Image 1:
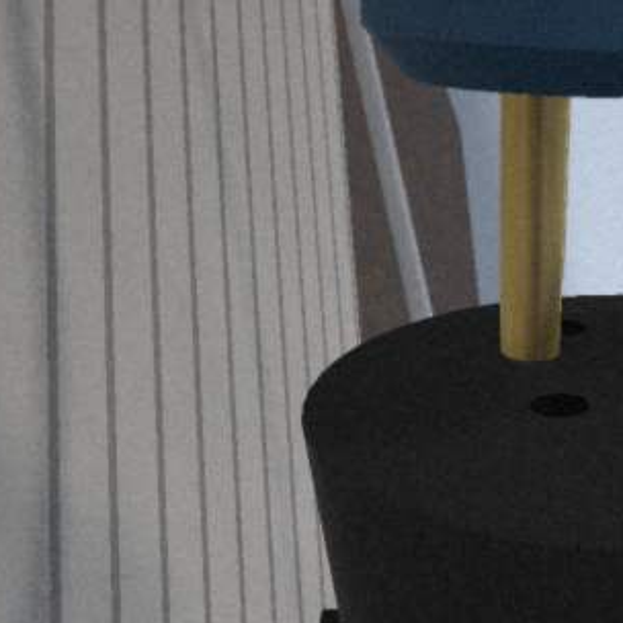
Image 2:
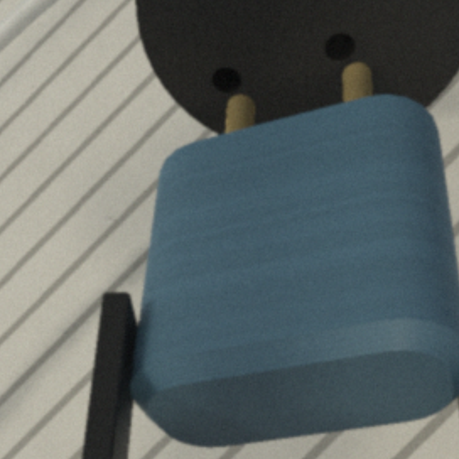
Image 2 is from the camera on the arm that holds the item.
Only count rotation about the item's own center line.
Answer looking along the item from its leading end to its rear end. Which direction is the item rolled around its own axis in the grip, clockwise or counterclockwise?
clockwise
